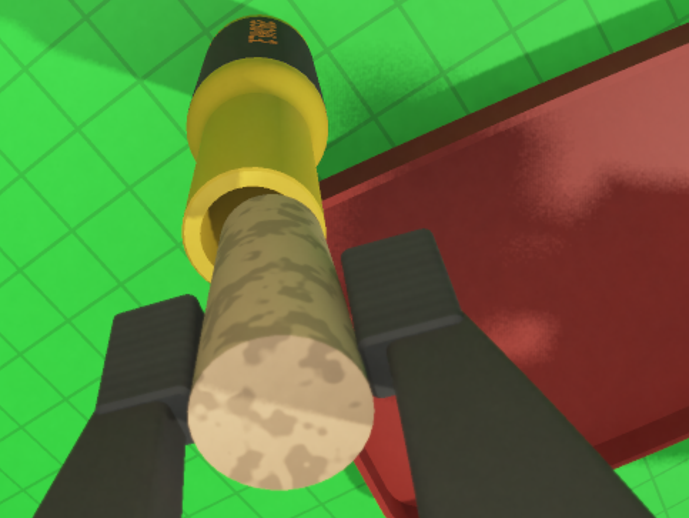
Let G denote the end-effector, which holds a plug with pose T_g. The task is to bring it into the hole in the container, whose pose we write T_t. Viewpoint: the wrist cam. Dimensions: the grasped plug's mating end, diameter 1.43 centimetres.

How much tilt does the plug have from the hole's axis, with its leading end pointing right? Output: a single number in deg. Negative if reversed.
-1

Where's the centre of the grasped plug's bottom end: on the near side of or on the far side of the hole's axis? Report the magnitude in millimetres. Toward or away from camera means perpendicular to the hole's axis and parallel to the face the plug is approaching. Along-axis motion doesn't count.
4.7 mm to the near side

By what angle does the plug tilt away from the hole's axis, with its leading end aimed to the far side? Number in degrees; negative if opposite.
5

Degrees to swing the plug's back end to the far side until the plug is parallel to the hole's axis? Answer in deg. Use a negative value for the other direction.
5

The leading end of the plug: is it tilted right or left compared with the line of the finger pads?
Left

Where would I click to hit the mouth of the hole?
(253, 235)

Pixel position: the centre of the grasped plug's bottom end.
(272, 243)

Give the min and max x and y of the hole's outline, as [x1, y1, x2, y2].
[200, 186, 306, 282]

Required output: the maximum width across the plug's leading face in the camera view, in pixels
104

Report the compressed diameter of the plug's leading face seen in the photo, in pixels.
96

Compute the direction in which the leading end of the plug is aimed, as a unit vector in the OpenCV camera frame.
[0.07, -0.49, 0.87]

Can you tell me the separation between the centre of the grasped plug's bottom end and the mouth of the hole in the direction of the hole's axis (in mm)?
11.9

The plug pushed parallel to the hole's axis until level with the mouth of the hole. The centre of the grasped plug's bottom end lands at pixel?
(271, 205)

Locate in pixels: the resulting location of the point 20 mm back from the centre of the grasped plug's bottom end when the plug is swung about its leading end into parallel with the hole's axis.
(272, 330)

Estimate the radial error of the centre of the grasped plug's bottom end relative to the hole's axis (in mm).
5.3
